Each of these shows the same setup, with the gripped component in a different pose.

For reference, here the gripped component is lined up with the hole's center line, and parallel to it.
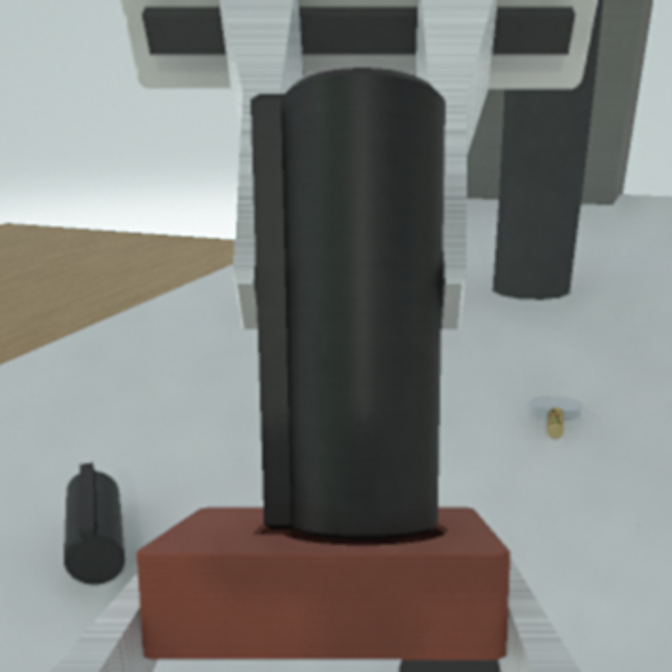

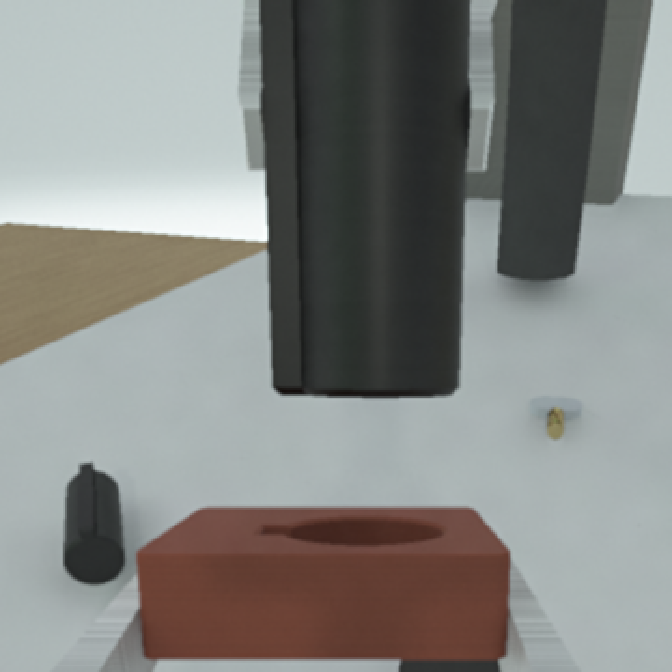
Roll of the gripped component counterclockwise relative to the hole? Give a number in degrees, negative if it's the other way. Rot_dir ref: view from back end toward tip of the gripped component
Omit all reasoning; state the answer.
0
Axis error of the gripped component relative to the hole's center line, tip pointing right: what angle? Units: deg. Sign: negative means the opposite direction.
0
